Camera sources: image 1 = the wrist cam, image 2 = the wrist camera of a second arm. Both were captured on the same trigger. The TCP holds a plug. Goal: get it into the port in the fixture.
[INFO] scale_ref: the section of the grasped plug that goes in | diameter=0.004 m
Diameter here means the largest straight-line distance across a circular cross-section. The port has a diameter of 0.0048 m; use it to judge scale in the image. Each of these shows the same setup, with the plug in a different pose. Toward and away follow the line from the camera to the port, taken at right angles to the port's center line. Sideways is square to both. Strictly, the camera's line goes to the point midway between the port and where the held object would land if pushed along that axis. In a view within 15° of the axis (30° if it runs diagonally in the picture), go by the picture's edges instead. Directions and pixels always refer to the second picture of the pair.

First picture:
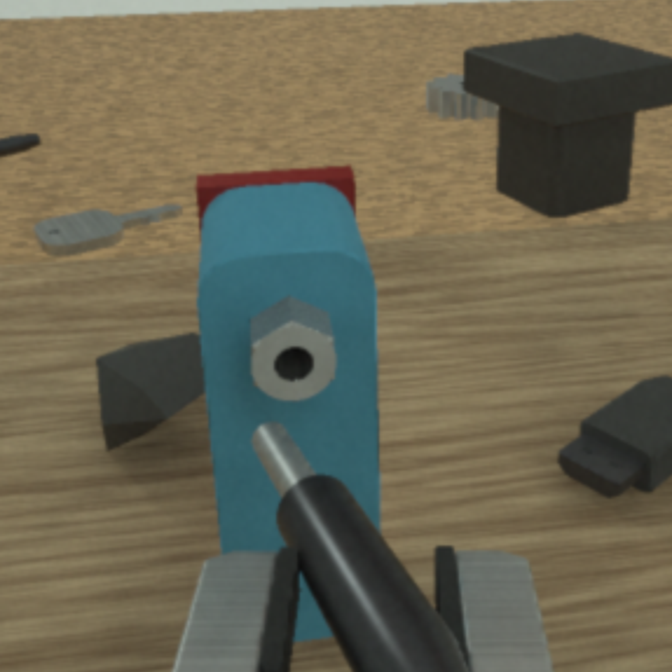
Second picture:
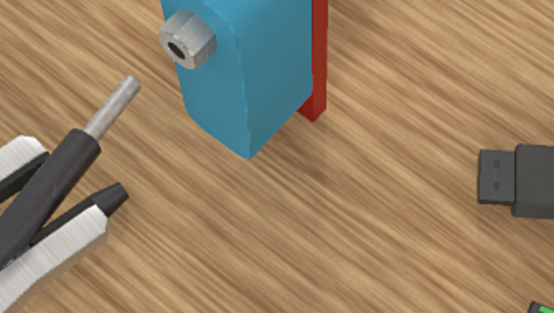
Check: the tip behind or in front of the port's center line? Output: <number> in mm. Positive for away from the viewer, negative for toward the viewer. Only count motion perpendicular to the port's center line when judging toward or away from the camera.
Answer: +4
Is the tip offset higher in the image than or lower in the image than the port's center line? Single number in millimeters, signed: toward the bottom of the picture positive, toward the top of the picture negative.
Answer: -2
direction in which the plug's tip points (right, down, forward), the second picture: [0.44, -0.73, 0.52]

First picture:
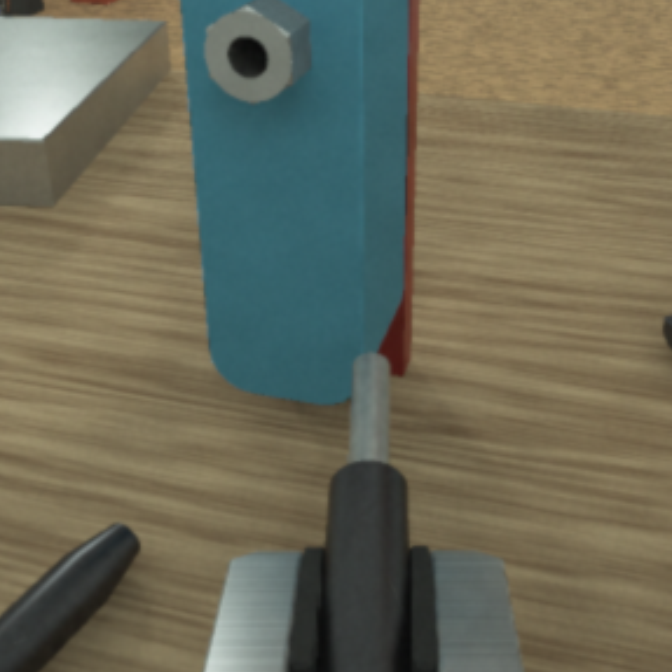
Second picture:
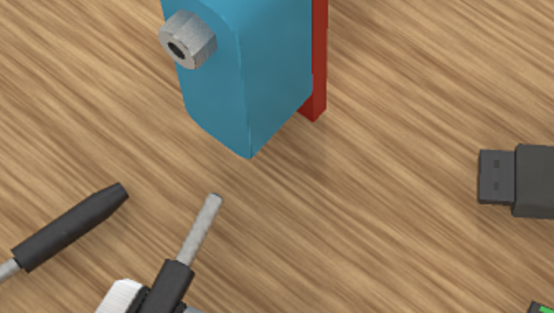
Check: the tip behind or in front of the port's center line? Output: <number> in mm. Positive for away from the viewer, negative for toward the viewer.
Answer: +20
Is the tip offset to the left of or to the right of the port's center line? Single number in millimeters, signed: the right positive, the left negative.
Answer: +27
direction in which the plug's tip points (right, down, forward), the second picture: [0.41, -0.86, 0.29]

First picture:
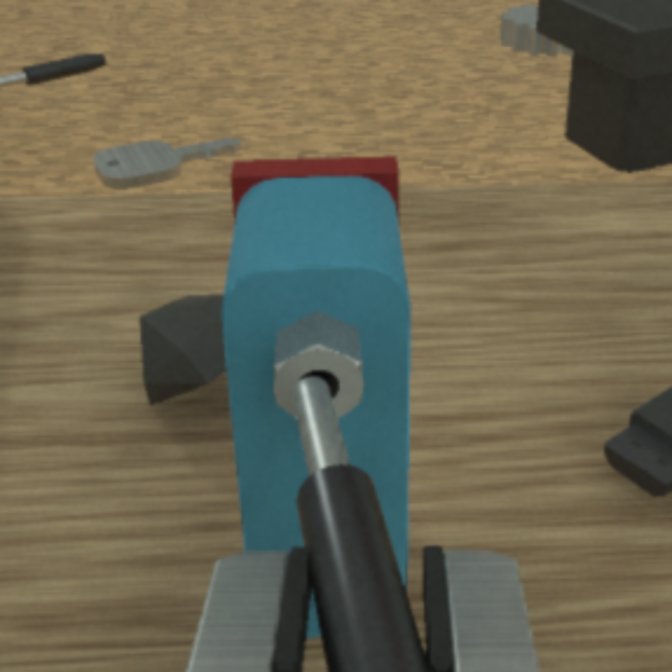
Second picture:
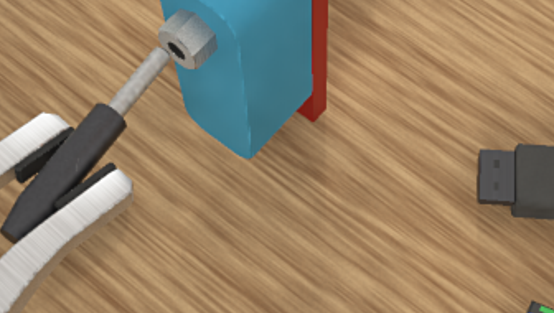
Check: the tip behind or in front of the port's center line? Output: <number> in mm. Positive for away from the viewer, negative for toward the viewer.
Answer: -1
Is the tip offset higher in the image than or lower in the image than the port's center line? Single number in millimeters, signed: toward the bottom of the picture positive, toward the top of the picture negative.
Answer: -2
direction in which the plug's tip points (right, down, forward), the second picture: [0.51, -0.75, 0.42]

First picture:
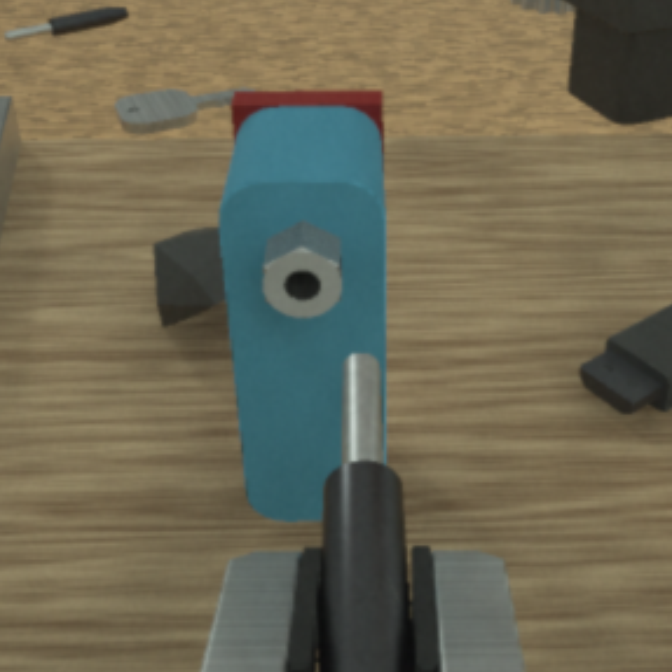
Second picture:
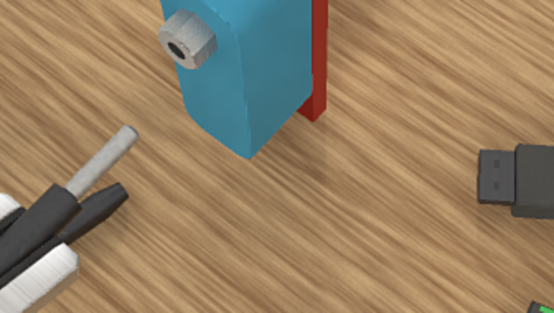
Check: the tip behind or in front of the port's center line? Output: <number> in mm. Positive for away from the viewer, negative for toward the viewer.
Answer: -6
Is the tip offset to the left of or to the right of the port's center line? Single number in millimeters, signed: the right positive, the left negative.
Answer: +5
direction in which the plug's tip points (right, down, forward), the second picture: [0.63, -0.71, 0.31]

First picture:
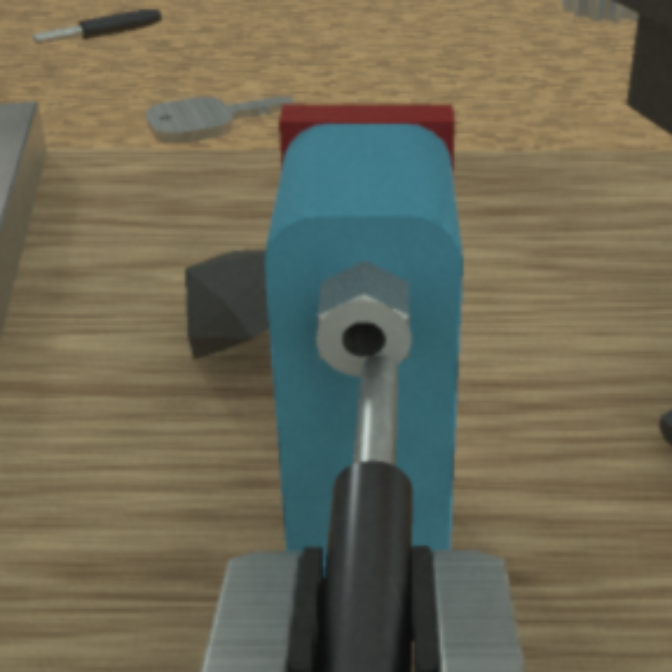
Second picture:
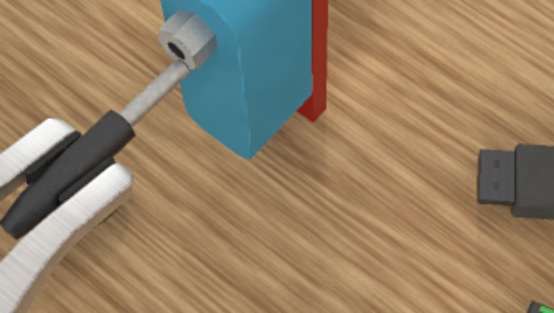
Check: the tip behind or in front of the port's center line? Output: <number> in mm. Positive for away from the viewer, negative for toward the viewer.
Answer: +2
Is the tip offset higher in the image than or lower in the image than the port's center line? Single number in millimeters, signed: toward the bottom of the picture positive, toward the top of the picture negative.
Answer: +3
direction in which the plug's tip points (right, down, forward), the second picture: [0.65, -0.70, 0.30]
